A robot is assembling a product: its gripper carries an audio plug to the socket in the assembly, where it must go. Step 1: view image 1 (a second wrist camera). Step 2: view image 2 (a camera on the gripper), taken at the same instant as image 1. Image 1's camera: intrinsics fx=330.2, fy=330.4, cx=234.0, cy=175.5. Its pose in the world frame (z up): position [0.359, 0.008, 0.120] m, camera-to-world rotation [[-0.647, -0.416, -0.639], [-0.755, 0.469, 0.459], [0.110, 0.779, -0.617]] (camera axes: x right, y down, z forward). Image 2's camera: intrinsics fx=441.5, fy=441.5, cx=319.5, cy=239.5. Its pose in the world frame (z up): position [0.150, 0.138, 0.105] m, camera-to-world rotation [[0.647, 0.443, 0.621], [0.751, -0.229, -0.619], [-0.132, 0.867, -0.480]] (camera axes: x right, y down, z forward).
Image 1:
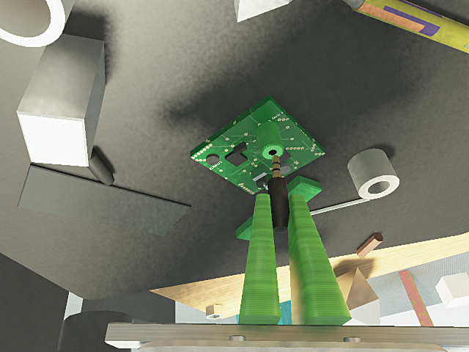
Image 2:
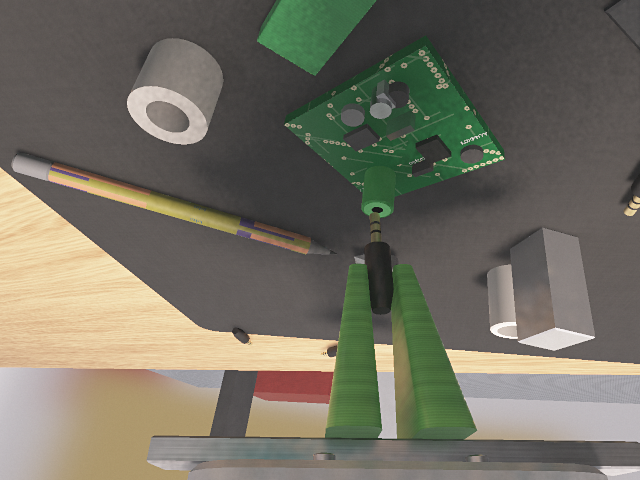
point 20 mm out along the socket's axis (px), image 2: (373, 261)
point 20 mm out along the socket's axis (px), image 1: (281, 187)
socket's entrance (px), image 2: (377, 209)
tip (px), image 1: (275, 156)
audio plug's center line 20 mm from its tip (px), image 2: (378, 264)
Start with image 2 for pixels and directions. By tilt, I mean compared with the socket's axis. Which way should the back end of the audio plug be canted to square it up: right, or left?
It should be canted left.
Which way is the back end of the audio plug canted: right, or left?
It's canted right.
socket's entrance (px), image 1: (272, 152)
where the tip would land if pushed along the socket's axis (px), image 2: (374, 208)
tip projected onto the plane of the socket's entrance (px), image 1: (274, 153)
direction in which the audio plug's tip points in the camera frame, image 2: [0.01, -0.83, 0.55]
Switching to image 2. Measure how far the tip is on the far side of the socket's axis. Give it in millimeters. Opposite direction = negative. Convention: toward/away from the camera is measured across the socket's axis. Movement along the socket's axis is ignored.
-1
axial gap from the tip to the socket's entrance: 2 mm
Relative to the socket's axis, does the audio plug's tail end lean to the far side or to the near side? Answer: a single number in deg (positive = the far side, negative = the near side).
-4
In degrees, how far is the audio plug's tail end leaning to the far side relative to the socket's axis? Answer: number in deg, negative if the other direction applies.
-4
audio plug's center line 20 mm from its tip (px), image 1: (277, 194)
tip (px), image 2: (374, 214)
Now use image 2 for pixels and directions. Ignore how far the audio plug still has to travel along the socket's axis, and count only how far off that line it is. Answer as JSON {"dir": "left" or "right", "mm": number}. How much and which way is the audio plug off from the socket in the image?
{"dir": "left", "mm": 1}
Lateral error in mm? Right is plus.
-1 mm
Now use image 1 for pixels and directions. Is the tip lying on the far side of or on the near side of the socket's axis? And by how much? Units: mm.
far side, 1 mm
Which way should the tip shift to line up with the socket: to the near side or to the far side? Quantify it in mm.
near side, 1 mm
